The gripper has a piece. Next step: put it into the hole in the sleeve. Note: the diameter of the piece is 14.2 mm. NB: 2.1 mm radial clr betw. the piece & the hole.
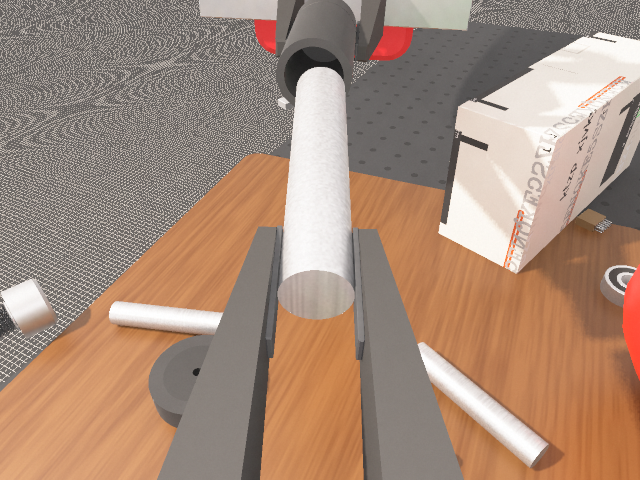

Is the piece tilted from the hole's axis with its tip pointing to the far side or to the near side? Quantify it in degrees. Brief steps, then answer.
If it were straight, the piece would be seen about 23° from end-on
It's seen about 28° from end-on
Its back end leans 28 - 23 = 5° to the far side, so its tip points to the near side
Answer: near side, 5°

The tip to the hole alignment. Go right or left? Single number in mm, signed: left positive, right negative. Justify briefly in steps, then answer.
Tip at (320, 89), hole at (313, 77)
Gap along the axis ≈ 9.1 mm
Pushed straight in, it lands at (323, 77)
Its miss has a component of 9.4 px right
Scale that way ≈ 3.29 px/mm
Offset = 9.4 / 3.29 = 2.9 mm
Answer: 2.9

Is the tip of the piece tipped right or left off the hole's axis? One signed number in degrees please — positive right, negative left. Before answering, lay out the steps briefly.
Tip at (320, 89)
50 mm back along its center line: (318, 200)
If it were straight, that would be at (301, 183)
The difference has a component of 20.3 px right
At about 4.59 px/mm, that's 20.3 / 4.59 = 4.4 mm
Its back end leans asin(4.4 / 50) = 5° that way, so its tip points left
Answer: -5

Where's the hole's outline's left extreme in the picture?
(284, 69)

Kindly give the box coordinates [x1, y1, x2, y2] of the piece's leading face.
[296, 67, 345, 111]

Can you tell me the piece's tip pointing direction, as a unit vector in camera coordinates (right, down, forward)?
[0.01, -0.70, 0.72]

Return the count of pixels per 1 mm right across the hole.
3.3
